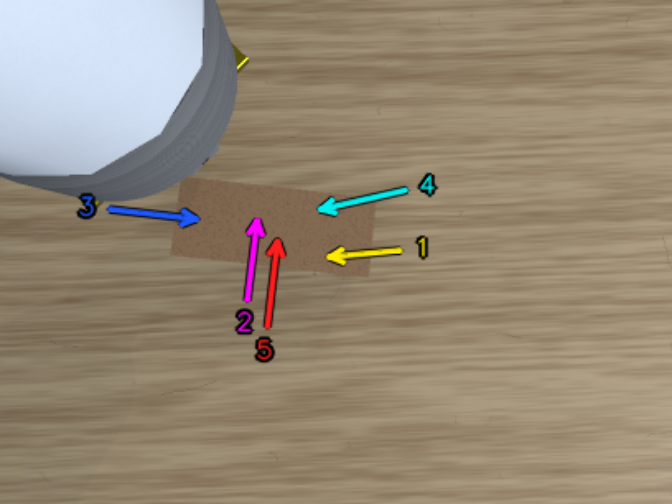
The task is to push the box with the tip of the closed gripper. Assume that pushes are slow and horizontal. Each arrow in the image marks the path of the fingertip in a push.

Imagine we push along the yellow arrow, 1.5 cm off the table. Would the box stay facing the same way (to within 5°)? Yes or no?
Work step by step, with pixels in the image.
The push goes from [399, 250] to [329, 256].
In the image, it goes mostly left.
The center of mass is at [277, 229].
The push's line passes below the center of mass.
Pushing left, below the center of mass, turns it clockwise.
Answer: No
